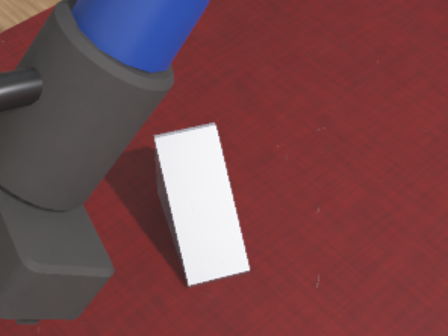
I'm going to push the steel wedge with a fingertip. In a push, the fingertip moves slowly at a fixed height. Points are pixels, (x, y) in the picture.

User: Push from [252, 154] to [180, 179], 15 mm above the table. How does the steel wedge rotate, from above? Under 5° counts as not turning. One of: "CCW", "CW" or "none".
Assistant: CCW
